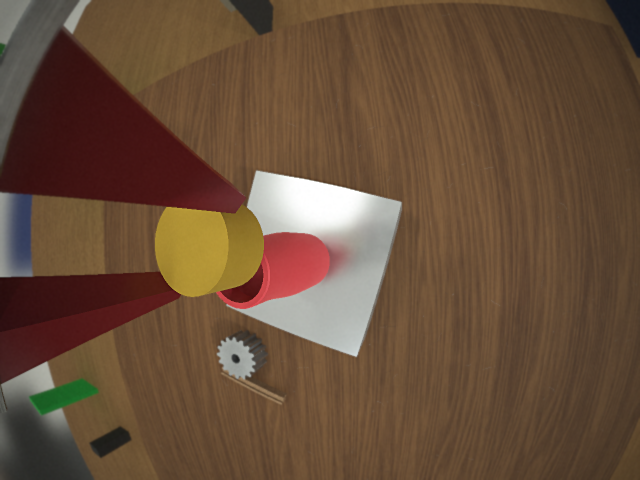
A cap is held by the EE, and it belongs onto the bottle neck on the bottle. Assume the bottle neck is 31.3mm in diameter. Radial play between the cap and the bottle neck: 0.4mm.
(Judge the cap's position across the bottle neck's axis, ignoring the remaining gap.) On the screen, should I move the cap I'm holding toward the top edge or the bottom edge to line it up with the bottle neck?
bottom
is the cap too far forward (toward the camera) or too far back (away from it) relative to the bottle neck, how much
too far back, 0.9 mm
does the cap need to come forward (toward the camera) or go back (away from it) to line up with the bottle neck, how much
forward, 0.9 mm
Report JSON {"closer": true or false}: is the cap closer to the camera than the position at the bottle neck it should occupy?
{"closer": false}
